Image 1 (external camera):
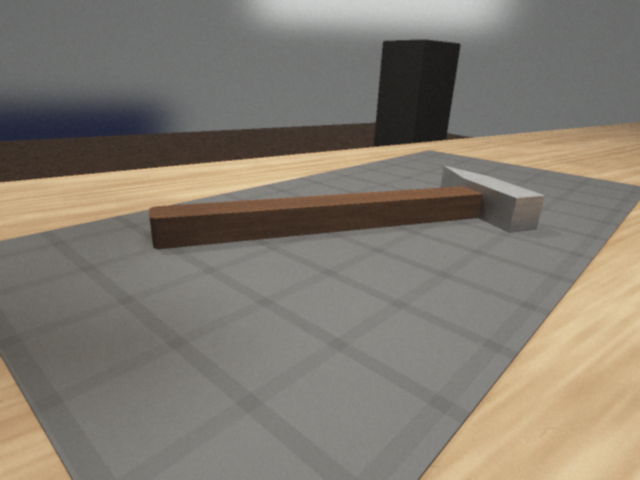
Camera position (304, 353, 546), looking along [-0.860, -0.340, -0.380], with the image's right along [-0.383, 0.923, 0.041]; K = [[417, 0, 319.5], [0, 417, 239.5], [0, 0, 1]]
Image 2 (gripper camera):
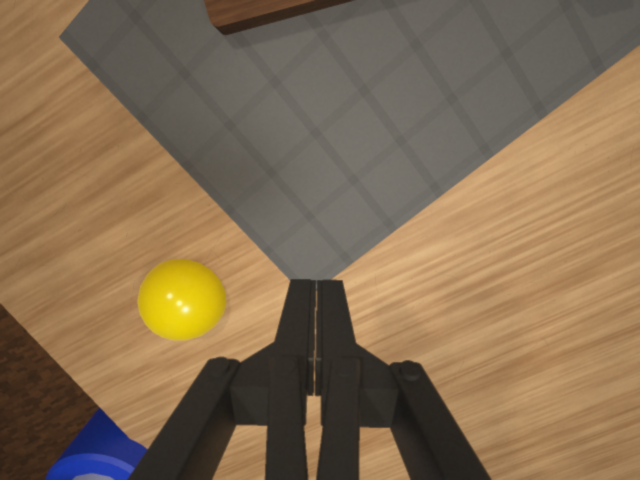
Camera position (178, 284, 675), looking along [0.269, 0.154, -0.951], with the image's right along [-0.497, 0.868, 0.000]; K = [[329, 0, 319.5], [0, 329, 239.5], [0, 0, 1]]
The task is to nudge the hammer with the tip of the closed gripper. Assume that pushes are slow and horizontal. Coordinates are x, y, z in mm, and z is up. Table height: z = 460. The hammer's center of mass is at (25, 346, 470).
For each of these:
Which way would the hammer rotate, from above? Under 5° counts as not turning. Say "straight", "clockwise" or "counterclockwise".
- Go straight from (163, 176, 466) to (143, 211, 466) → straight
